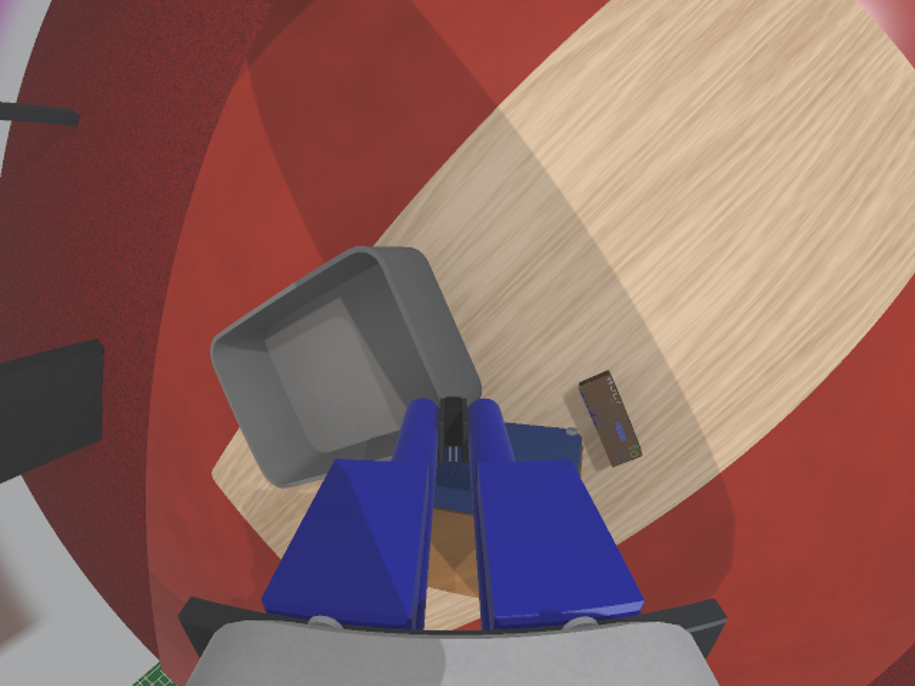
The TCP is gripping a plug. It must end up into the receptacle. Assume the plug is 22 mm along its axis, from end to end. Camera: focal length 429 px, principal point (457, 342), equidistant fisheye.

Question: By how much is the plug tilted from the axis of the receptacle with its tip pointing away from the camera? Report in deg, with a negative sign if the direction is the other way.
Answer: 0.0
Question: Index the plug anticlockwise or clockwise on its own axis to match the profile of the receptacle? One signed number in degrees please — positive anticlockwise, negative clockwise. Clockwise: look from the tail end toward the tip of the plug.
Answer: -17.8
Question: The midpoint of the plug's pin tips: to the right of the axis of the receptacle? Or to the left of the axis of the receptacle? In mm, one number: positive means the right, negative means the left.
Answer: 0.6
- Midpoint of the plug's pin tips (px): (453, 455)
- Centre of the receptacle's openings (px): (451, 472)
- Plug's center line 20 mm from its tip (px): (453, 407)
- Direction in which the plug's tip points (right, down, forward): [-0.01, 0.98, 0.21]
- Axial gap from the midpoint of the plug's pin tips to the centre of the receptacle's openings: 6.9 mm
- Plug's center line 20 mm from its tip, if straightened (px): (453, 407)
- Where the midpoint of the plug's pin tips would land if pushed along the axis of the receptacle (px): (453, 470)
